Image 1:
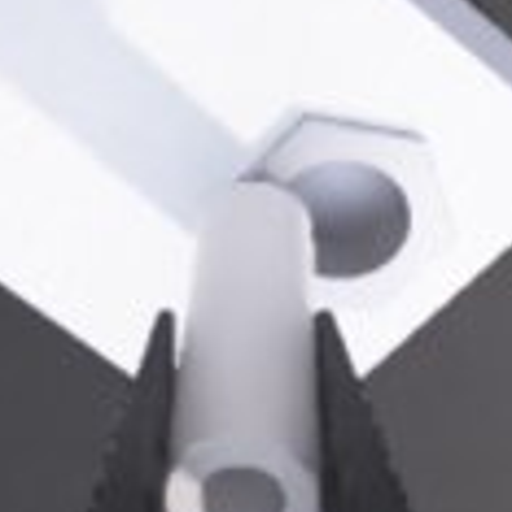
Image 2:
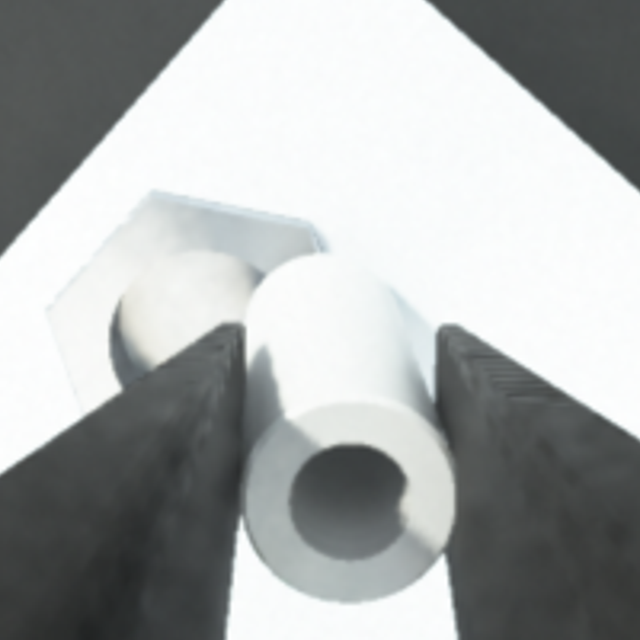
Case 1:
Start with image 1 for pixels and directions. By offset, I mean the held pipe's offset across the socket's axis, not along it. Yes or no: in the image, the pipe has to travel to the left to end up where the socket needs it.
No
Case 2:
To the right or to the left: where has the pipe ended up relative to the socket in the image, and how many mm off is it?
To the left, 12.1 mm
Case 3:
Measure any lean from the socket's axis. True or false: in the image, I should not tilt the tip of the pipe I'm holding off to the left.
False
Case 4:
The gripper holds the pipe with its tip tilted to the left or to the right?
The tip is tilted to the right.
